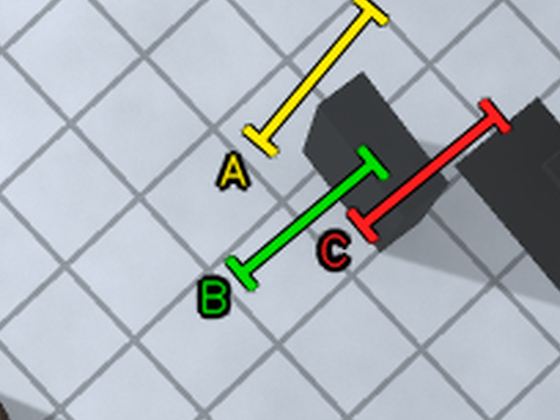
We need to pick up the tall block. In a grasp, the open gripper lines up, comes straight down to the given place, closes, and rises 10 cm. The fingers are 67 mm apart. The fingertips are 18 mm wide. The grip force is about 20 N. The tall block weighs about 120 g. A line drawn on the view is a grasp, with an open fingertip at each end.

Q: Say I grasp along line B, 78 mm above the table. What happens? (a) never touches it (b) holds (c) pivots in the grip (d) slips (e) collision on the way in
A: e
